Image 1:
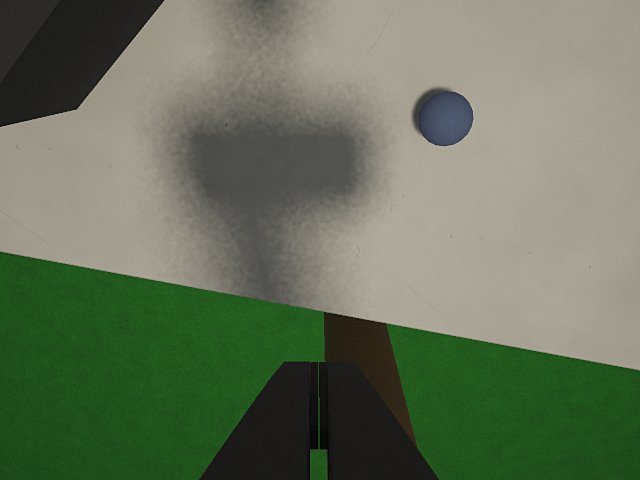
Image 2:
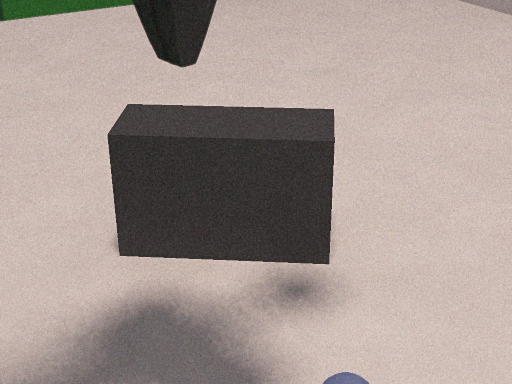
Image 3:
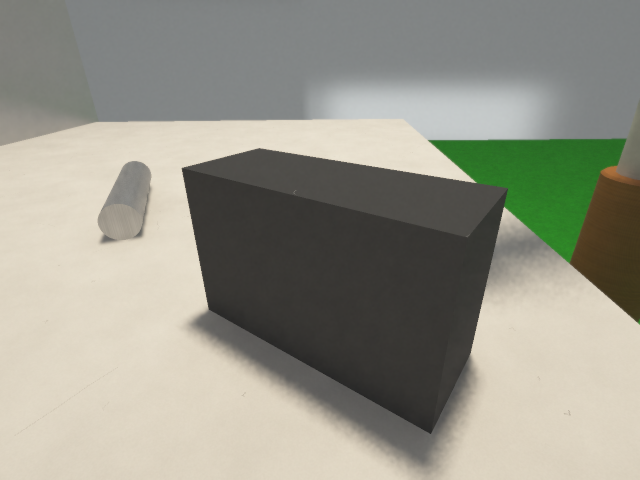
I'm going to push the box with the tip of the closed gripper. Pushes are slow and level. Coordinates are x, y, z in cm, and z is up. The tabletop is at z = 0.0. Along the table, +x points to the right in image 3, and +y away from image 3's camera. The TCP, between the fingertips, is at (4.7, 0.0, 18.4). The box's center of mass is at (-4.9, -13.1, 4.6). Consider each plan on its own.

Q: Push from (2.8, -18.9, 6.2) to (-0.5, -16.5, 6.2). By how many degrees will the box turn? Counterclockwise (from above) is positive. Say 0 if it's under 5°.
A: 0

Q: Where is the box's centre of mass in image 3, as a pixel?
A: (327, 261)

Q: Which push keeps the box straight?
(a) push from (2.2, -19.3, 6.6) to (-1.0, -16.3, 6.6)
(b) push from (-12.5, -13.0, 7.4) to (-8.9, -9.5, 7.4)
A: (a)
